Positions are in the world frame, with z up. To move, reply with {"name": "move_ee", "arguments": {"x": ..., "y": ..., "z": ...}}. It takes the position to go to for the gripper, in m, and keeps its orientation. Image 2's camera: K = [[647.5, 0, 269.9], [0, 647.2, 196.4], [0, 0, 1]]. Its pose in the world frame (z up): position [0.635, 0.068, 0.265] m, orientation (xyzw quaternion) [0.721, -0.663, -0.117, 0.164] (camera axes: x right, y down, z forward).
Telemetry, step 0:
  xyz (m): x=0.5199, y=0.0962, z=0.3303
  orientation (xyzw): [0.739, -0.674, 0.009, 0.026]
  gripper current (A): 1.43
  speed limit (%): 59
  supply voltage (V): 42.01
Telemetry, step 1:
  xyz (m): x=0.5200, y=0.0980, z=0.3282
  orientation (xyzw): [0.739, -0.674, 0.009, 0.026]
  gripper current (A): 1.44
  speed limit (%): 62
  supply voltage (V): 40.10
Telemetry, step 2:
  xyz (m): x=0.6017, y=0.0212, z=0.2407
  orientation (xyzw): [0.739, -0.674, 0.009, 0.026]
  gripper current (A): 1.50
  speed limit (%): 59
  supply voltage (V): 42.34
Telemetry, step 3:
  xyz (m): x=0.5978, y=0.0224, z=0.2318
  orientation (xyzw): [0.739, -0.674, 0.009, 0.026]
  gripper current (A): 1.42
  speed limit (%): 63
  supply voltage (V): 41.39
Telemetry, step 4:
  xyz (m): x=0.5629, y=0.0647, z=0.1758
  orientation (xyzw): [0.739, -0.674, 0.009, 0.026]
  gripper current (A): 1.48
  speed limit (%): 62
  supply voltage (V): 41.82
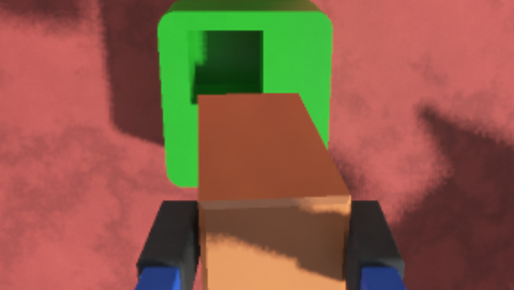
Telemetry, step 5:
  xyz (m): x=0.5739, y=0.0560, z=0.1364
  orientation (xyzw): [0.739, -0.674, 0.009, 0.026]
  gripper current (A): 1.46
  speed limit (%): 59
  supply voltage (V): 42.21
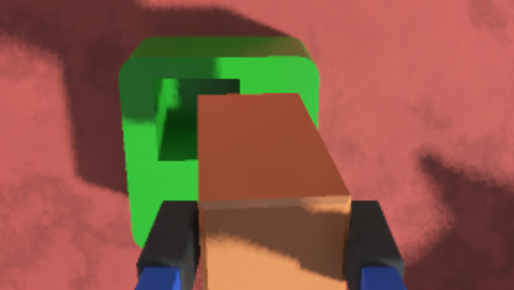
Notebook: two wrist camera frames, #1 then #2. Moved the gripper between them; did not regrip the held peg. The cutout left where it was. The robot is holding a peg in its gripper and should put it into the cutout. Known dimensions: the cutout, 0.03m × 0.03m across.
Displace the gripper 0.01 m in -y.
{"name": "move_ee", "arguments": {"x": 0.5739, "y": 0.0460, "z": 0.1364}}

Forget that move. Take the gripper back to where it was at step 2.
{"name": "move_ee", "arguments": {"x": 0.6017, "y": 0.0212, "z": 0.2407}}
